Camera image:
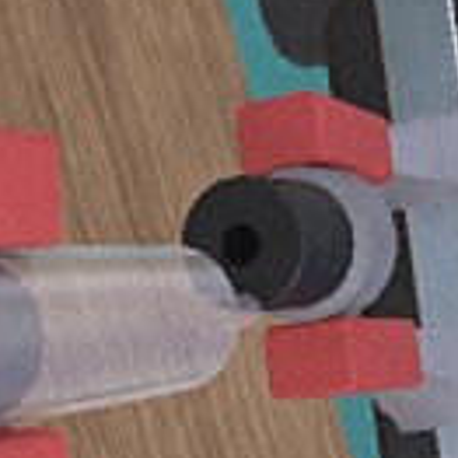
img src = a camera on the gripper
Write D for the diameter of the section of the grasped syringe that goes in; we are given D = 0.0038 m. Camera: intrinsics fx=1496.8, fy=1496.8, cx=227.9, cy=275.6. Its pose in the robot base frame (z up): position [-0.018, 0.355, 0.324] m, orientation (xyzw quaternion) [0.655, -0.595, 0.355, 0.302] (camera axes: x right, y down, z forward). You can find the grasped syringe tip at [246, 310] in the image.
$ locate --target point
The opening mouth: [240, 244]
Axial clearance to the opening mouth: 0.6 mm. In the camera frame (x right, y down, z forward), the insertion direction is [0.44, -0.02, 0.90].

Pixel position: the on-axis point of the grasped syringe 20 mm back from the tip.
[148, 320]
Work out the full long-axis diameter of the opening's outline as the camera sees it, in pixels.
44
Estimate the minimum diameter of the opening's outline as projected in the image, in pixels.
39
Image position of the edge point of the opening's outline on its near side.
[260, 243]
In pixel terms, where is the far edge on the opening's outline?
[221, 245]
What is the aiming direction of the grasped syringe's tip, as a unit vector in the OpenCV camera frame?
[0.44, -0.03, 0.90]
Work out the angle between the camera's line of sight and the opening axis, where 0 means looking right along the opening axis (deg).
25
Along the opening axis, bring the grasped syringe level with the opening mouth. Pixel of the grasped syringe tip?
[249, 309]
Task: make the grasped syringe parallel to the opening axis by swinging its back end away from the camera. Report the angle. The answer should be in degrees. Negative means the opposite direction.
0
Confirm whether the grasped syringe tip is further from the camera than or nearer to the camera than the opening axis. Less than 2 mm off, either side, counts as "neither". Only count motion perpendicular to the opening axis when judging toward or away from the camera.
neither
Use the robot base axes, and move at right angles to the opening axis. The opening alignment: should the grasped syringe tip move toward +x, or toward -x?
+x
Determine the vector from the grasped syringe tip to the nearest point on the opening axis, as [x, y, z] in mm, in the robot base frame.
[6.5, 1.0, -0.6]
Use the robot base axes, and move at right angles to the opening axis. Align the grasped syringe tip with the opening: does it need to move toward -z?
Yes
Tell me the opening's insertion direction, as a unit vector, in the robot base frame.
[0.13, -0.98, -0.15]
